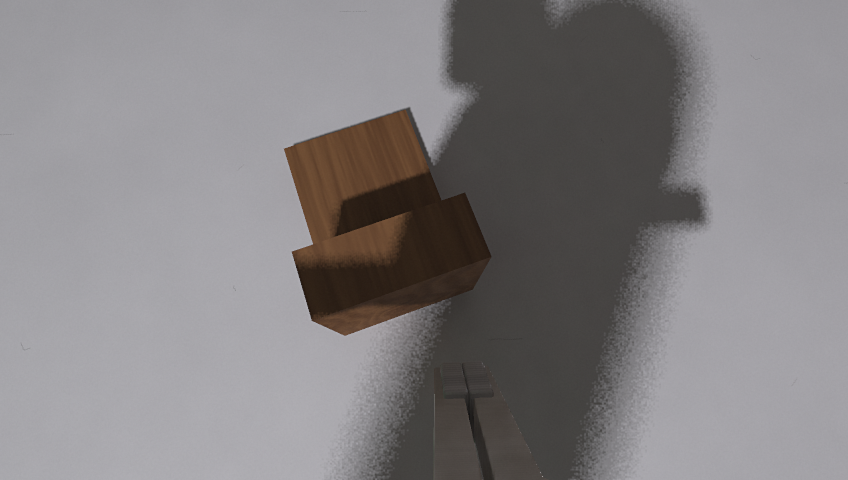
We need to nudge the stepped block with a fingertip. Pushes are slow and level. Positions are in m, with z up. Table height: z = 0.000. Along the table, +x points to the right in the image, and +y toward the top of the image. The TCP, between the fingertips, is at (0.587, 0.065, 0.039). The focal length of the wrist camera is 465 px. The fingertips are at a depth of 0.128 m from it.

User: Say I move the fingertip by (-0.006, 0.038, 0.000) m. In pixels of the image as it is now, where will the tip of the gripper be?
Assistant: (439, 251)

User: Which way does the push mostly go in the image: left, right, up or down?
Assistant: up

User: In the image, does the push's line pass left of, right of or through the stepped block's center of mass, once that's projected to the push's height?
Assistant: Right of it

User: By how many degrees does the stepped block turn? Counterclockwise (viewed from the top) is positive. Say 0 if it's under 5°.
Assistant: 14
